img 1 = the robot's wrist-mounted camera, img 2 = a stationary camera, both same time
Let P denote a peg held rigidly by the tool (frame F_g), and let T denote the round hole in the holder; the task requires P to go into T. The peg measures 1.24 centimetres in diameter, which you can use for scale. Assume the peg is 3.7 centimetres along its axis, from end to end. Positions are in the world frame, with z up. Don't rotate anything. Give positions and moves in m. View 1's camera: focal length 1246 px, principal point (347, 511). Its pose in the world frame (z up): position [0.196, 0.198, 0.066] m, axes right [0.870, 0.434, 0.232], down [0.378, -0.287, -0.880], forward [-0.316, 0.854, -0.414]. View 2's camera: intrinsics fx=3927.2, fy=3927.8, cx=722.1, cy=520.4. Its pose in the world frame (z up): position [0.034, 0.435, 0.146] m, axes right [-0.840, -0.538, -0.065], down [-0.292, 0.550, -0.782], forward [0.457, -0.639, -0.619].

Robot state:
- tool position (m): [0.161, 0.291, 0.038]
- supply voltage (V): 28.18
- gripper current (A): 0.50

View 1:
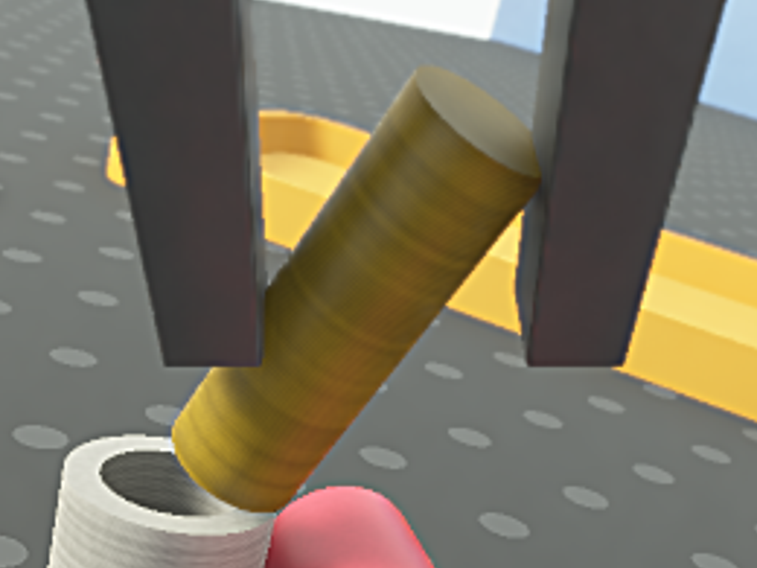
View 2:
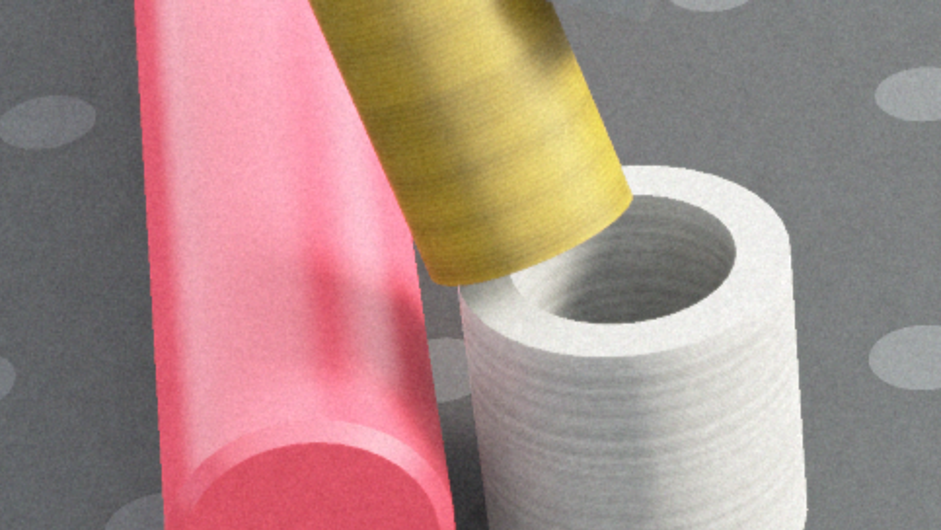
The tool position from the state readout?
[0.161, 0.291, 0.038]

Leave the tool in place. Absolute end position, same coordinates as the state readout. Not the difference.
[0.161, 0.291, 0.038]

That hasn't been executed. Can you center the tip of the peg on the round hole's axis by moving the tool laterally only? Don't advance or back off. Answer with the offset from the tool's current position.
[-0.004, -0.004, 0.000]
